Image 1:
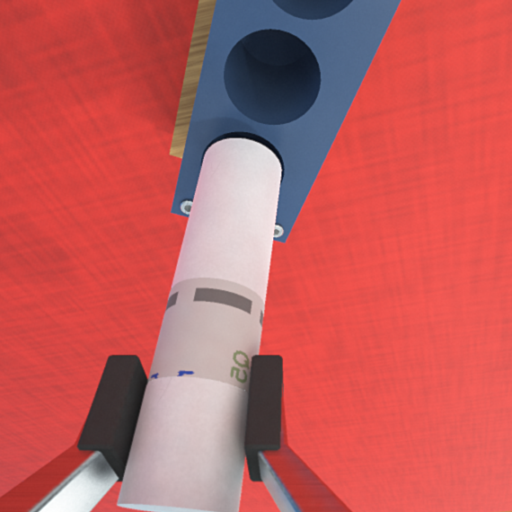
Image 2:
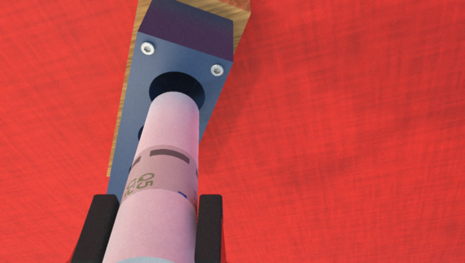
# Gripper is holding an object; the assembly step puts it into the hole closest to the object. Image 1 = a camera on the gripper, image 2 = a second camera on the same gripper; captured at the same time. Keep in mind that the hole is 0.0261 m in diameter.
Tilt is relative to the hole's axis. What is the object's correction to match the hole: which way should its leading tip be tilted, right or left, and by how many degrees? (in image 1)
Left, 1.9 degrees

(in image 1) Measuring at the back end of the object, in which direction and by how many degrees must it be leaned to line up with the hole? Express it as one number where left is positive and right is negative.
-1.9°

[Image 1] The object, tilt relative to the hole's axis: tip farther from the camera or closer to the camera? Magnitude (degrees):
Closer, 12.4°

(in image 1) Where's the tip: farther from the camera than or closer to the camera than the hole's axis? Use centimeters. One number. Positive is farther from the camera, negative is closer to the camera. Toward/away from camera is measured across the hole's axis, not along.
-0.57

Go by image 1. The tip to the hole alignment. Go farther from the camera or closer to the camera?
Farther

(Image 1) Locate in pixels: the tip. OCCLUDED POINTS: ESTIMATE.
[243, 165]

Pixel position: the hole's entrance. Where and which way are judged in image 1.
[242, 169]

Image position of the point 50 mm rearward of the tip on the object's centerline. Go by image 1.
[214, 318]

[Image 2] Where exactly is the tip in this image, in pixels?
[174, 113]

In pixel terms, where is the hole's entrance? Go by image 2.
[177, 95]

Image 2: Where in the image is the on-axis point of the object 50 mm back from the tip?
[163, 180]

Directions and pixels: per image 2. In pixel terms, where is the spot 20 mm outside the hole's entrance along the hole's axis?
[171, 123]

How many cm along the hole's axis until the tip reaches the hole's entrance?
0.64 cm

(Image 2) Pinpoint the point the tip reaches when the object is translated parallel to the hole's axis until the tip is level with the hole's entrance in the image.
[176, 105]

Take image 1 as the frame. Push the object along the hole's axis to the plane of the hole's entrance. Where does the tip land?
[244, 153]
